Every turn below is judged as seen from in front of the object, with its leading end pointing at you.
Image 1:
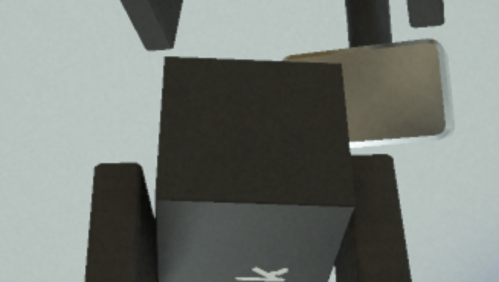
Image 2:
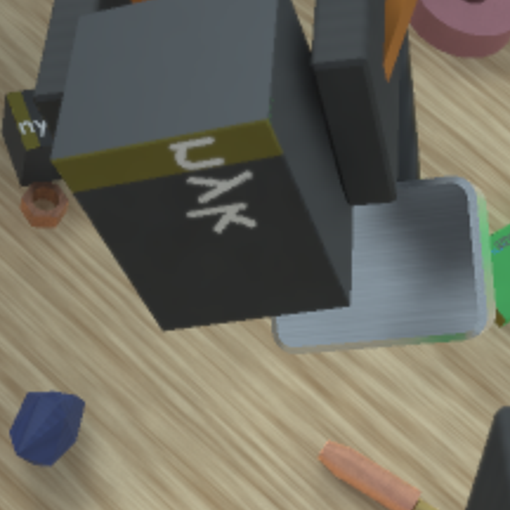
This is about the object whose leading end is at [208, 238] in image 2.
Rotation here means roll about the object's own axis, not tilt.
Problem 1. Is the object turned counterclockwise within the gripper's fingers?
yes
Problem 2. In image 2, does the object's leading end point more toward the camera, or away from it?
toward
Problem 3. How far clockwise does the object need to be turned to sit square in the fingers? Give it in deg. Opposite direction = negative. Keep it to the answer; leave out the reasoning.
5
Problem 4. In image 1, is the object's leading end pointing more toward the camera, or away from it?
away
